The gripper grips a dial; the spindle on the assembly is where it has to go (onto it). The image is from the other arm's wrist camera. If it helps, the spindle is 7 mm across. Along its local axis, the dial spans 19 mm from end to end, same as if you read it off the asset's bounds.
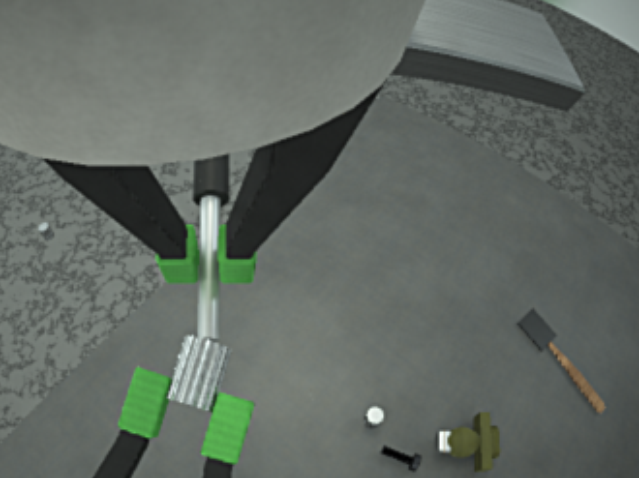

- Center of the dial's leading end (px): [208, 344]
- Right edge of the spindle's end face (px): [219, 340]
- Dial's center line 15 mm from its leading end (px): [193, 392]
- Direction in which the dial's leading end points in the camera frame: [0.28, -0.93, 0.25]
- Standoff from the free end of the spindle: 2.2 mm
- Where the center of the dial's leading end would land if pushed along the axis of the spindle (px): [208, 336]
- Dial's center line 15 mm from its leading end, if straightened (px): [208, 394]
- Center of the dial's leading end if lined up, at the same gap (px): [208, 347]
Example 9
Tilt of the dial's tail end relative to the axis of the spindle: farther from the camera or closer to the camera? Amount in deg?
Farther, 1 deg
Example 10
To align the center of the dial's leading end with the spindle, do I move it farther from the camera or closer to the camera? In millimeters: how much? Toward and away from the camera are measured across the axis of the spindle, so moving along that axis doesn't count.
Hard to tell from this view: somewhere between 6.0 mm closer and 8.0 mm farther. A closer look or another angle would help.
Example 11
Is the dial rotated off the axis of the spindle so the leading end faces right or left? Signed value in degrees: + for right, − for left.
16
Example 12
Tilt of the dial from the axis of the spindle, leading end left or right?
Right
